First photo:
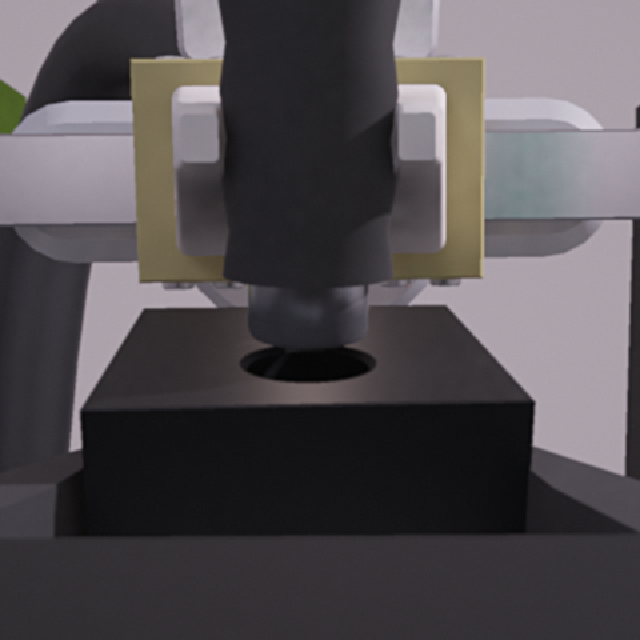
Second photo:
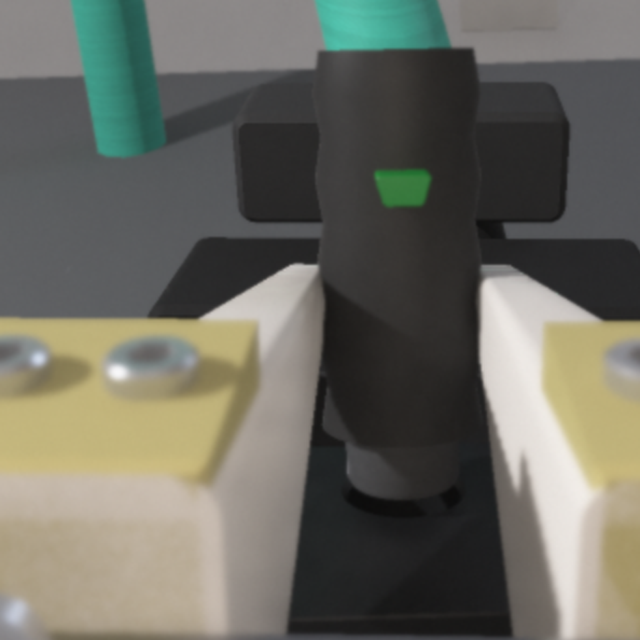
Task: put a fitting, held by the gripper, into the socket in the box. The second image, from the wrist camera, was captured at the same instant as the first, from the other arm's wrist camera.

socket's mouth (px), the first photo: x=308, y=361
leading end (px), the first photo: x=308, y=333
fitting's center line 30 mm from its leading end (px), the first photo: x=309, y=23
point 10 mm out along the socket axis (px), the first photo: x=308, y=263
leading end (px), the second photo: x=403, y=476
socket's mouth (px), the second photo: x=403, y=488
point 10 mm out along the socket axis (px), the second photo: x=402, y=402
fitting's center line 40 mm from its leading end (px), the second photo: x=396, y=105
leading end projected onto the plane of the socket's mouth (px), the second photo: x=403, y=497
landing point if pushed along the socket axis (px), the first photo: x=308, y=356
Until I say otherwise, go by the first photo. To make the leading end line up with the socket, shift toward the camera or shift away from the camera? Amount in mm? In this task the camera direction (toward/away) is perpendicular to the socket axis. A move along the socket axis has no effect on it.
toward, 2.0 mm
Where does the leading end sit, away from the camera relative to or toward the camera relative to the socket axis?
away
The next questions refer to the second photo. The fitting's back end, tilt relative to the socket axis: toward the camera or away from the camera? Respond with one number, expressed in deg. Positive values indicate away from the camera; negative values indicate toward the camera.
0
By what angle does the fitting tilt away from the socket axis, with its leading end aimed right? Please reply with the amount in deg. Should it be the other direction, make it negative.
0
